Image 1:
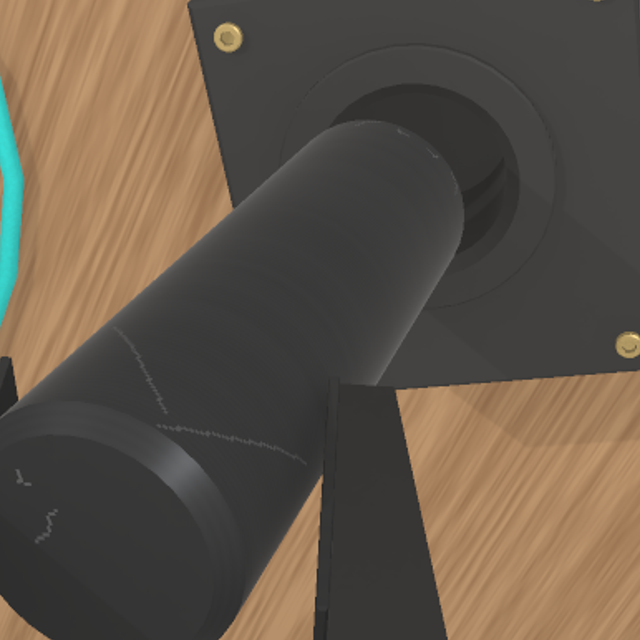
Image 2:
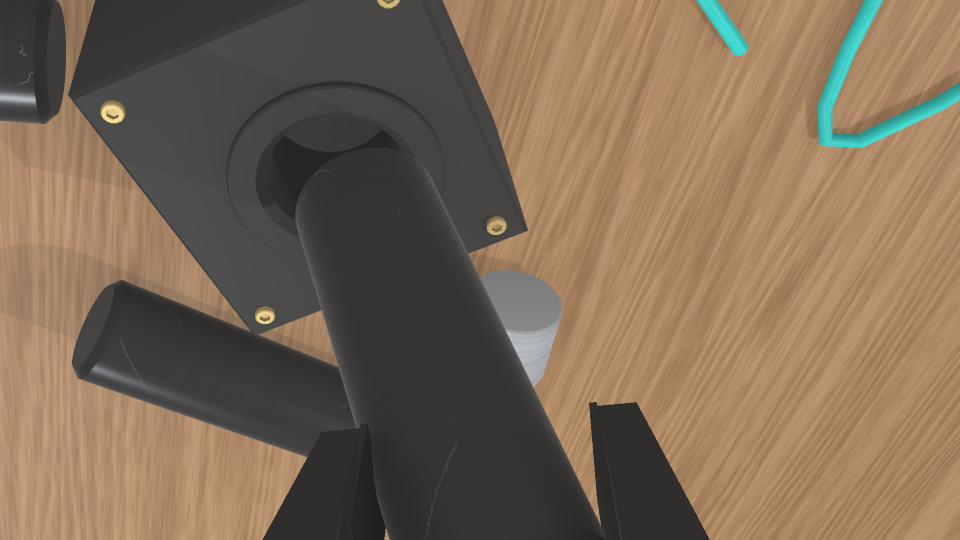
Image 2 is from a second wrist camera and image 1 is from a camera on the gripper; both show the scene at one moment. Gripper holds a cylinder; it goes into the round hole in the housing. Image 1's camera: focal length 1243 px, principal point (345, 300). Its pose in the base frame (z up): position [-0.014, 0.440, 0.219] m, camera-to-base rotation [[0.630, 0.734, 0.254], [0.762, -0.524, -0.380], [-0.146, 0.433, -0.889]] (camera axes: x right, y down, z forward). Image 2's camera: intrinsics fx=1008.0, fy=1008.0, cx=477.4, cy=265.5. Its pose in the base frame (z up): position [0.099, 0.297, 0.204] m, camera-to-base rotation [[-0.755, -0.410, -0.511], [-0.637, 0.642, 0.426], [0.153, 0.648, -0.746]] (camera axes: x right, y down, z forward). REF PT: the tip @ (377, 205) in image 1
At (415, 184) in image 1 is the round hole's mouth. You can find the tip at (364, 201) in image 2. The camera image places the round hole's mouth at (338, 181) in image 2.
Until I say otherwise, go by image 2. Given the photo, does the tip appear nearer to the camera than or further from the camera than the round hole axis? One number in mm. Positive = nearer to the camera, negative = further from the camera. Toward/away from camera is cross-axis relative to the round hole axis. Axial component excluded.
1.0
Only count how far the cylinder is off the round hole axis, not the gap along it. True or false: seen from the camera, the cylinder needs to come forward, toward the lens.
False
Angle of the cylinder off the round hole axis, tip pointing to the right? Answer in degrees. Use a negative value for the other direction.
-9
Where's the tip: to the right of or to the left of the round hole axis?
Right
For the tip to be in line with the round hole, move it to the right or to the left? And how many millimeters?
Left, 4.5 mm
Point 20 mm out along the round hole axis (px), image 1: (401, 236)
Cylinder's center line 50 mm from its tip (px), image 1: (251, 356)
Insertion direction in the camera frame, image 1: [0.15, -0.43, 0.89]
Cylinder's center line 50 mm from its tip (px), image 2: (439, 393)
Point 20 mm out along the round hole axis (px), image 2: (343, 247)
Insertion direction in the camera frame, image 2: [-0.15, -0.65, 0.75]
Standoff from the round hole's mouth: 8.5 mm
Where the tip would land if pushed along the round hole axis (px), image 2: (361, 175)
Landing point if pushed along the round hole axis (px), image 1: (384, 184)
